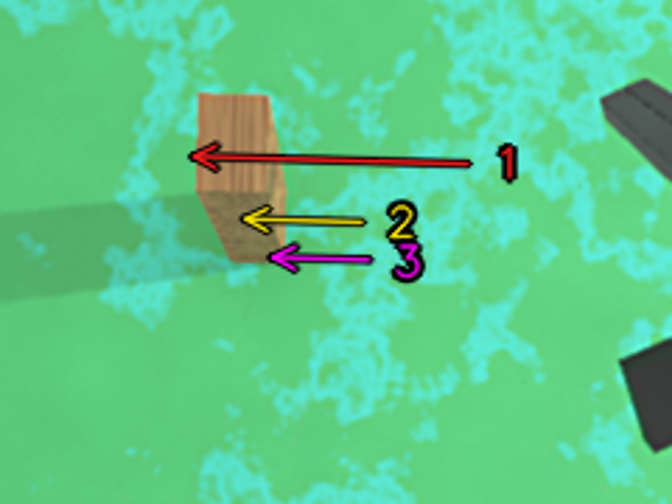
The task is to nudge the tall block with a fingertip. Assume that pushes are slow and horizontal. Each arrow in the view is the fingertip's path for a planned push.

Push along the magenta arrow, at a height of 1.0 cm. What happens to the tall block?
It slides, and turns clockwise by about 25° (seen from above).
